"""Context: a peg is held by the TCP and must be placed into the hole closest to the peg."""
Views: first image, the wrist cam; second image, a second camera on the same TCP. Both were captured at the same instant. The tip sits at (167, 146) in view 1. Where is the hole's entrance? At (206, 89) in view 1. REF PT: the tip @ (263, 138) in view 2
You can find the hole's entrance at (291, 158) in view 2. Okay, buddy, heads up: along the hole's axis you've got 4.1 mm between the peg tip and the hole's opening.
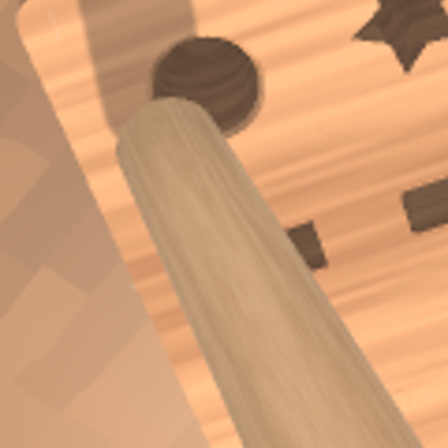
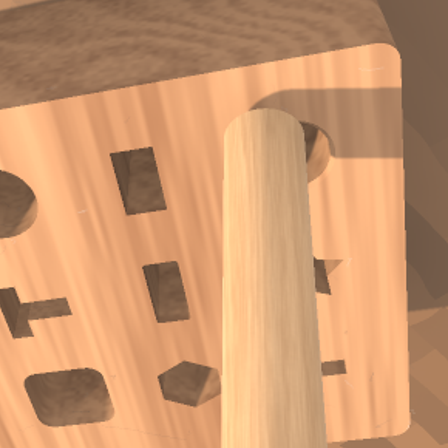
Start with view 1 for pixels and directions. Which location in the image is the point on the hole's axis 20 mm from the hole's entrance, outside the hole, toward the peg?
(214, 142)
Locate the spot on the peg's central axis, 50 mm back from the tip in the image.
(260, 318)
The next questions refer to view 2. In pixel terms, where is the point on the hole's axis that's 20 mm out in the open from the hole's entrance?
(301, 213)
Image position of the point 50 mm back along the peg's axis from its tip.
(270, 338)
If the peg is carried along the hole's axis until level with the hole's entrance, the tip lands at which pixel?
(262, 128)
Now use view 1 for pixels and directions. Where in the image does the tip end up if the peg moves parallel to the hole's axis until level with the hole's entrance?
(167, 135)
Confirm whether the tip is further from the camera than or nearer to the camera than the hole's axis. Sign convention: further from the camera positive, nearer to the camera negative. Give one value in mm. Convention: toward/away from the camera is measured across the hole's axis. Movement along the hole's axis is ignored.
+7.3
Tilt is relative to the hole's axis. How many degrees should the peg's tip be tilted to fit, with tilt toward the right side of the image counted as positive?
11.4°
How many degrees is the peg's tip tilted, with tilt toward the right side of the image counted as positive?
-11.4°
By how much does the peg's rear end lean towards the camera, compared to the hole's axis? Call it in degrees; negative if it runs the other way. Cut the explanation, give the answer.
-1.5
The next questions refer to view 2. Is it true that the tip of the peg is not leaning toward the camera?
No
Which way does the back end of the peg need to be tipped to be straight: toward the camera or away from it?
The back end needs to be tipped toward the camera.
